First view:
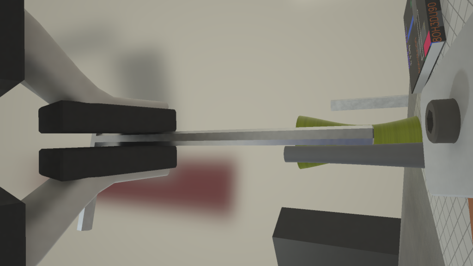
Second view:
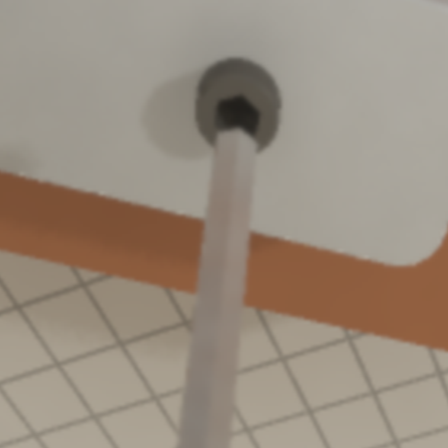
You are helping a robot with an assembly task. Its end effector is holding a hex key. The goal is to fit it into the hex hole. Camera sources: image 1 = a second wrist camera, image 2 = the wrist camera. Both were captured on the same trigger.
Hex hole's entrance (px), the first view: (429, 121)
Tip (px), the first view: (373, 134)
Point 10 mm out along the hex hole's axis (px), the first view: (372, 123)
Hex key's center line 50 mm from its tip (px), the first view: (177, 138)
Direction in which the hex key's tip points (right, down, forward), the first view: [0.91, -0.02, -0.41]
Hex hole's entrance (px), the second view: (237, 118)
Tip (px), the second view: (235, 148)
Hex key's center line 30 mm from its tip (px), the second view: (213, 351)
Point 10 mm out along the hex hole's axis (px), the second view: (231, 172)
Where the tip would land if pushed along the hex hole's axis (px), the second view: (241, 95)
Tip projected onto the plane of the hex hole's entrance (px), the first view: (431, 133)
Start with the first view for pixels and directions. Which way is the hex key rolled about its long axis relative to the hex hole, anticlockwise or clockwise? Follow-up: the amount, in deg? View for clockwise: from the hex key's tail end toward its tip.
Clockwise, 1 degree
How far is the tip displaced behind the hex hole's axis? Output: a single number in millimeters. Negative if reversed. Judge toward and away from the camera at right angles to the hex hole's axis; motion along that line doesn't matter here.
-0.5
